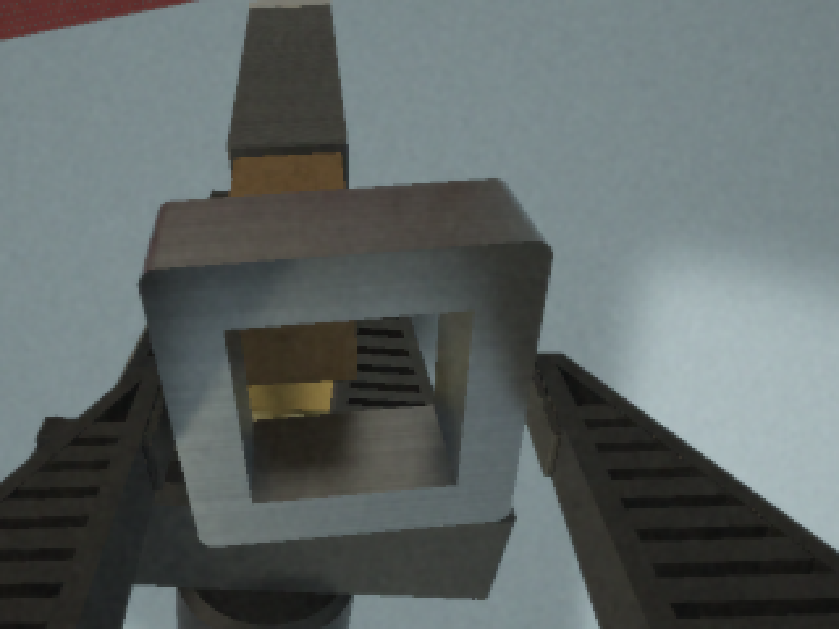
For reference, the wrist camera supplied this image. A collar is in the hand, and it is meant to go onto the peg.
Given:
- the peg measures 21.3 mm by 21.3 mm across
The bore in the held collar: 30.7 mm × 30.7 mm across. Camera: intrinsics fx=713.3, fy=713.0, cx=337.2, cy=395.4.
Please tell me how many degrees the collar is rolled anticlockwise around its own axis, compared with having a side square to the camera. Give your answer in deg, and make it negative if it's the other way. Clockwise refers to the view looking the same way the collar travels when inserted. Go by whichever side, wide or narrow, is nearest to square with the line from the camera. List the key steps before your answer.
Across its leading end, its midline runs from (184,349) to (493,325)
Square to the camera, that would run from (187,361) to (494,313)
So it's rolled about 5° clockwise
Answer: -5
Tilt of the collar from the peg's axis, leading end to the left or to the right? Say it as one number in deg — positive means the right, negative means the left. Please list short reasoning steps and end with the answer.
Leading end at (340,337)
10 mm back along its center line: (346,375)
If it were straight, that would be at (343,380)
The difference has a component of 2.9 px to the right
At about 6.88 px/mm, that's 2.9 / 6.88 = 0.4 mm
Its back end leans asin(0.4 / 10) = 2° that way, so its leading end points to the left
Answer: -2
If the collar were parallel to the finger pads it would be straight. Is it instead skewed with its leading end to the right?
no
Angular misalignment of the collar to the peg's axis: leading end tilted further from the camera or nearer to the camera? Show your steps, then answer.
Leading end at (340,337)
10 mm back along its center line: (346,375)
If it were straight, that would be at (343,380)
The difference has a component of 4.1 px nearer to the camera
At about 5.14 px/mm, that's 4.1 / 5.14 = 0.8 mm
Its back end leans asin(0.8 / 10) = 5° that way, so its leading end points further from the camera
Answer: further
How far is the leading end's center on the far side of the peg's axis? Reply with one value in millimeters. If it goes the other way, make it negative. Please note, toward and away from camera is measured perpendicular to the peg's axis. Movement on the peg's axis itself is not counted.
-3.4
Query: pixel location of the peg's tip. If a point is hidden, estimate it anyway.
(290,343)
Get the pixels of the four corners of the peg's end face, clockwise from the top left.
(230,302), (342,296), (345,379), (244,385)
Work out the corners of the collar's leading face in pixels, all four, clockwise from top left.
(153,201), (510,176), (479,439), (208,462)
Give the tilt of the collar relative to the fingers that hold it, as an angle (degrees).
4
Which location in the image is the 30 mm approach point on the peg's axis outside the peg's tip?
(289,486)
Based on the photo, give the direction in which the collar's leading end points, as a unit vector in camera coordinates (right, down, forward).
[-0.08, -0.62, 0.78]
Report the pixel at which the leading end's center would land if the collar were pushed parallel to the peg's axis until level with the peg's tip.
(339,324)
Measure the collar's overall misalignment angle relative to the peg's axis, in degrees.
5
